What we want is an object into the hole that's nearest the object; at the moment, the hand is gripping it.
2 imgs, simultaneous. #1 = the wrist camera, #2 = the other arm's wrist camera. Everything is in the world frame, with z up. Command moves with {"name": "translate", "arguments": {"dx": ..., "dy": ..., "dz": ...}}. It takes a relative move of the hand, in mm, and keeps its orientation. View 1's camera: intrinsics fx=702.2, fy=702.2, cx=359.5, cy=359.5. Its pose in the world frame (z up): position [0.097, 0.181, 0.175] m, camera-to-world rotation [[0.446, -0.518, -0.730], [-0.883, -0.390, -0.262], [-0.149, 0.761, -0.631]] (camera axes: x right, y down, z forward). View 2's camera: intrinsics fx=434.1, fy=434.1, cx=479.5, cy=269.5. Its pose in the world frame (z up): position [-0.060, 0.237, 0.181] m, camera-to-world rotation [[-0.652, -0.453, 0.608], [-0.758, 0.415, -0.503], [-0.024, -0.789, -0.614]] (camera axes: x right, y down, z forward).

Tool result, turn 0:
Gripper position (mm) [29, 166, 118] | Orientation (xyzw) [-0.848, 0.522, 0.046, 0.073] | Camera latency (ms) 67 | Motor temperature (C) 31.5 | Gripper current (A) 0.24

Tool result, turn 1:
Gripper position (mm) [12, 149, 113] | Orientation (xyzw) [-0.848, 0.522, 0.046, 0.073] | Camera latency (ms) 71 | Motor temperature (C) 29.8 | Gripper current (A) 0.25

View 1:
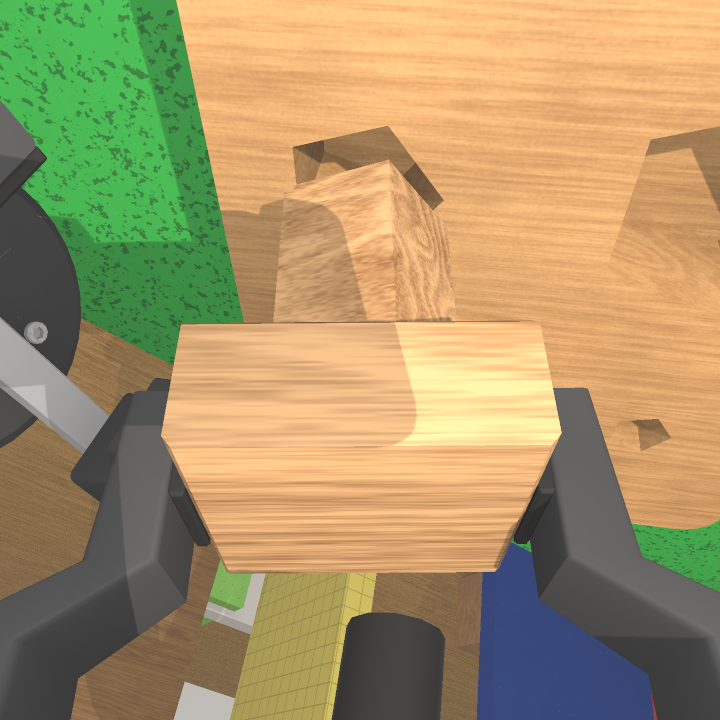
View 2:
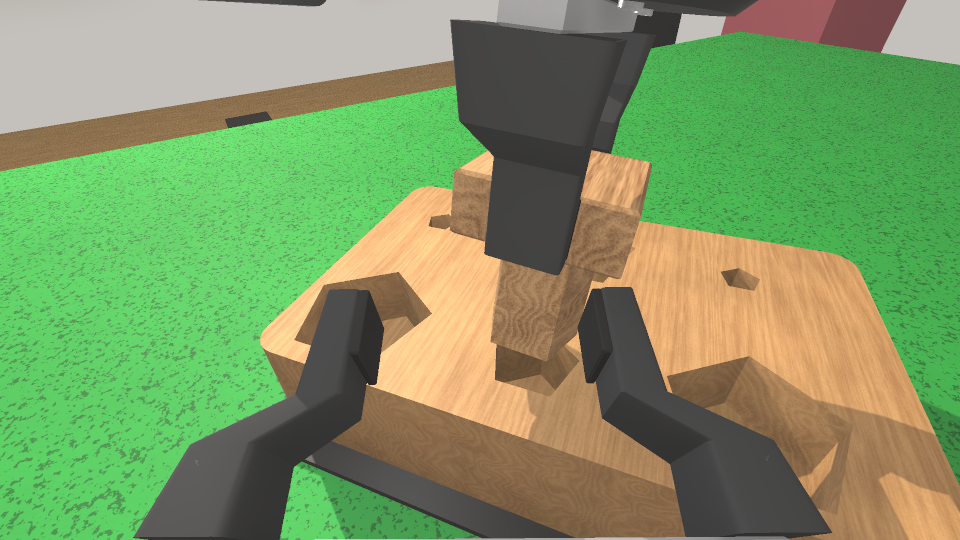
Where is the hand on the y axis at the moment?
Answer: 149

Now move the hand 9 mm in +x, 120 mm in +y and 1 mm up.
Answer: {"name": "translate", "arguments": {"dx": 9, "dy": 120, "dz": 1}}

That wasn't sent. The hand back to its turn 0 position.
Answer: {"name": "translate", "arguments": {"dx": 17, "dy": 17, "dz": 5}}
